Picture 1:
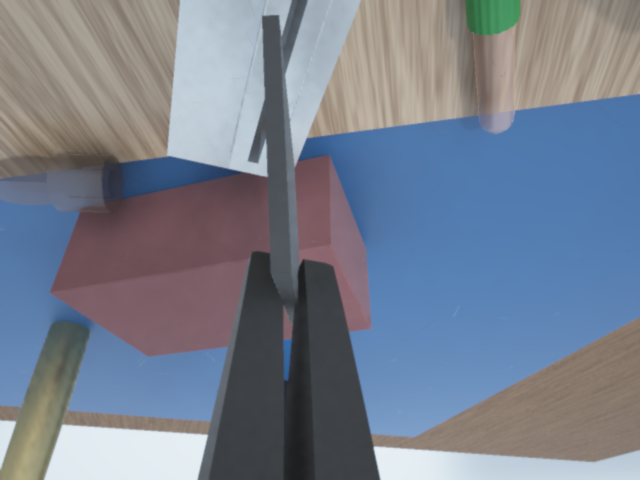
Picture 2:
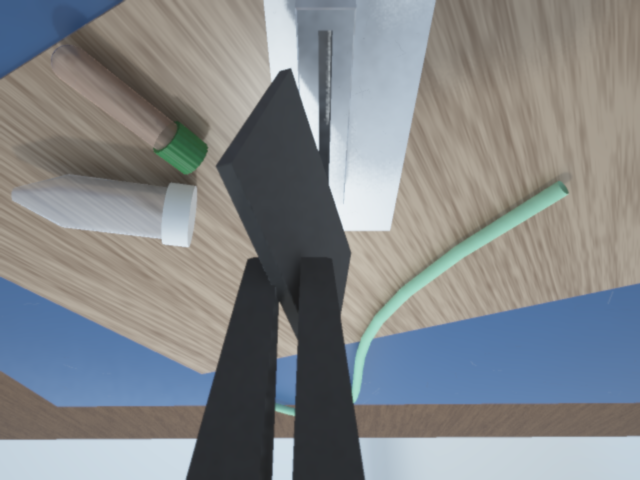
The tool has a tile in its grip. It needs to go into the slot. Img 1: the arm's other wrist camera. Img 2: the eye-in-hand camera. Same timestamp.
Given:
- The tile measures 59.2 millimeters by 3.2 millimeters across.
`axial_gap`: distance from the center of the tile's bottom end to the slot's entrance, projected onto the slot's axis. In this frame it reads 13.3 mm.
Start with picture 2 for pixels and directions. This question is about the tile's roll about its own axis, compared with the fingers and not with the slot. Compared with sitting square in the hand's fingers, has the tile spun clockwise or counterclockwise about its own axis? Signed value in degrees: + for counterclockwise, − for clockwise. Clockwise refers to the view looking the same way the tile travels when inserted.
17
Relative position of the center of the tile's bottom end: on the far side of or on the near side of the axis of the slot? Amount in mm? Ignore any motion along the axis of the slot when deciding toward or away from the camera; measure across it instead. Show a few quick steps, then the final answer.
Picture 2: leading end at (319, 172), slot at (324, 127)
Picture 1: leading end at (281, 106), slot at (274, 86)
Let g be the gap along the axis, d the offset away from picture 2's camera, and s the offset to the right in picture 2
s ≈ -1.4 mm
In picture 2 it looks 12.3 mm out along the axis: 0.66 g + 0.75 d + 0.01 s = 12.3
In picture 1 it looks 4.4 mm out along the axis: 0.6 g - 0.79 d - 0.12 s = 4.4
Solving: g = 13.3 mm, d = 4.7 mm
=> Far side, 4.7 mm
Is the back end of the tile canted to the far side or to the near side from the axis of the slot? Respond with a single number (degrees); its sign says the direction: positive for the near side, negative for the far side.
16
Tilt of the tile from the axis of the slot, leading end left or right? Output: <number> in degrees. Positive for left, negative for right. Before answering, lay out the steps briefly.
Leading end at (319, 172)
30 mm back along its center line: (299, 236)
If it were straight, that would be at (319, 261)
The difference has a component of 19.6 px left
At about 4.2 px/mm, that's 19.6 / 4.2 = 4.7 mm
Its back end leans asin(4.7 / 30) = 9° that way, so its leading end points right
=> -9
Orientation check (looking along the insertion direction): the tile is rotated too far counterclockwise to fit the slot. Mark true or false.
True
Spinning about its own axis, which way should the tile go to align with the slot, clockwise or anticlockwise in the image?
It should go clockwise.
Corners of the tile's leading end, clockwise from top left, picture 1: (261, 14), (279, 13), (294, 161), (283, 162)
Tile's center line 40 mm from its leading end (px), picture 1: (289, 266)
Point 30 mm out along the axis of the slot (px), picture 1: (267, 168)
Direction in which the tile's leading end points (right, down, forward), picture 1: [-0.06, -0.95, 0.30]
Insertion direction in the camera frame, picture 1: [0.00, -0.81, 0.58]
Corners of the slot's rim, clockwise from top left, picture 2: (318, 30), (332, 30), (329, 195), (318, 195)
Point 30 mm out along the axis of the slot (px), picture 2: (325, 207)
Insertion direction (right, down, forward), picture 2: [0.00, -0.81, 0.58]
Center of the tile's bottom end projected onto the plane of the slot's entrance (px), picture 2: (319, 139)
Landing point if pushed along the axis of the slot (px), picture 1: (284, 72)
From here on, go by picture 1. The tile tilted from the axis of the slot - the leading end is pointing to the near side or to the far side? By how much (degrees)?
Near side, 18°
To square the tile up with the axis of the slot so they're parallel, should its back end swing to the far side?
No
